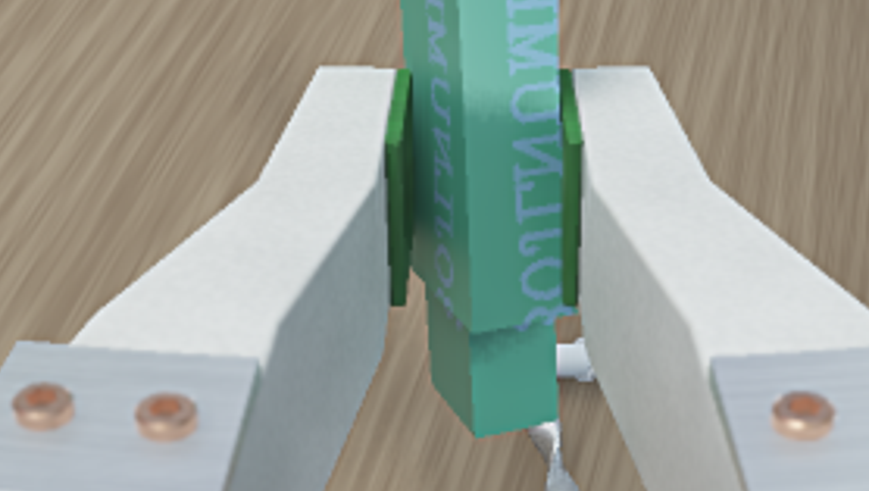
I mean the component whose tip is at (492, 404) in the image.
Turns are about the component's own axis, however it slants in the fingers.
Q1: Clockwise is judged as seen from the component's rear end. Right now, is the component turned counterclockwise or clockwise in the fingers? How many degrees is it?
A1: counterclockwise, 20°
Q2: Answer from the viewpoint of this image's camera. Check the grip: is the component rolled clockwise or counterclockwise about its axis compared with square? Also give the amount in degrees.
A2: counterclockwise, 20°
